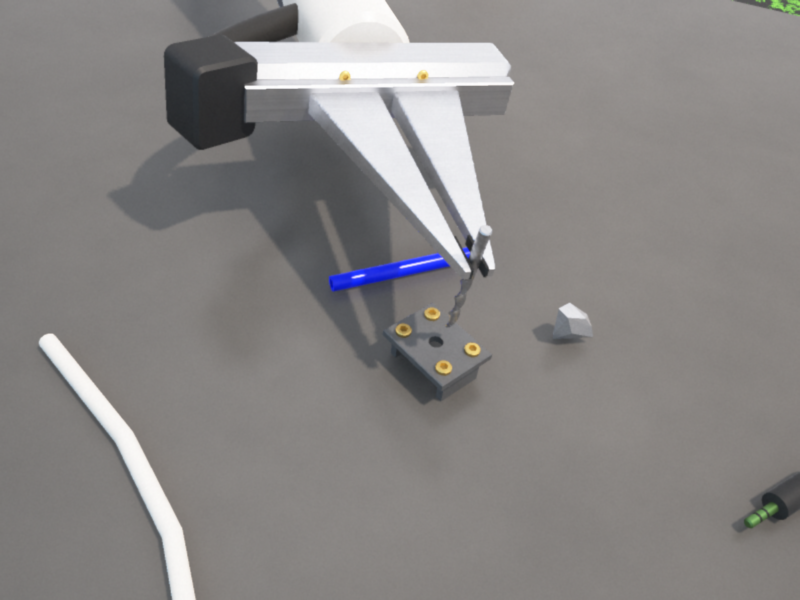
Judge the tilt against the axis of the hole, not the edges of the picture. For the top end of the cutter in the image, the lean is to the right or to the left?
right

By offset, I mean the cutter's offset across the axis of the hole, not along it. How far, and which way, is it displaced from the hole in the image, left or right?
4.0 mm right

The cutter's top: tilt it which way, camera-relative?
Away from the camera.

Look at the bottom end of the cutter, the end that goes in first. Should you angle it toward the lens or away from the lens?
toward

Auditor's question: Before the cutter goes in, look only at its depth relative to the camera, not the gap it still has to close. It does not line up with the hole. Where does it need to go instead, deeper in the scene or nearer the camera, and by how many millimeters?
Nearer the camera, 2.1 mm

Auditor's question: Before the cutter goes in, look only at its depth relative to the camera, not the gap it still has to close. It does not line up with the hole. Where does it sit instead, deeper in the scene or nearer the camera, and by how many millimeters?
Deeper in the scene, 2.1 mm

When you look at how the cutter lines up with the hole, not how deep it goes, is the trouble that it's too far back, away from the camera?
Yes
